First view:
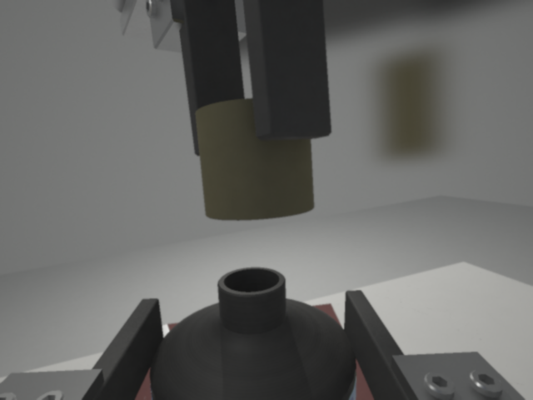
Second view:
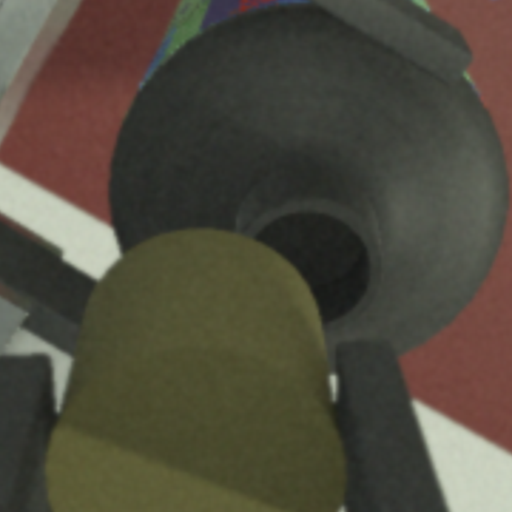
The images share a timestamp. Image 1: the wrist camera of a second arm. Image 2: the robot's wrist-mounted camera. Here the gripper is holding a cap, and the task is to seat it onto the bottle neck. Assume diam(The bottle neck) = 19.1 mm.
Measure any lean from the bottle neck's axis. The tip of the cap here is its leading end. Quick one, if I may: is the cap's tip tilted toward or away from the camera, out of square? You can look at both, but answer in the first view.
Toward
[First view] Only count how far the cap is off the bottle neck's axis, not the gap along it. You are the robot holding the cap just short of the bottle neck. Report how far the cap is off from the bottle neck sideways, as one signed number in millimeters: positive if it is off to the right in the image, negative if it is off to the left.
+2.8 mm
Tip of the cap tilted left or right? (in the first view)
Right
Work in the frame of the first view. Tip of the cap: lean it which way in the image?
Left
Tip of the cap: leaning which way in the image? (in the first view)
Right
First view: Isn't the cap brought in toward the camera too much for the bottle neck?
Yes
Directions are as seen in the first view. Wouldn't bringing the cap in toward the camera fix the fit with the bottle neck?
No
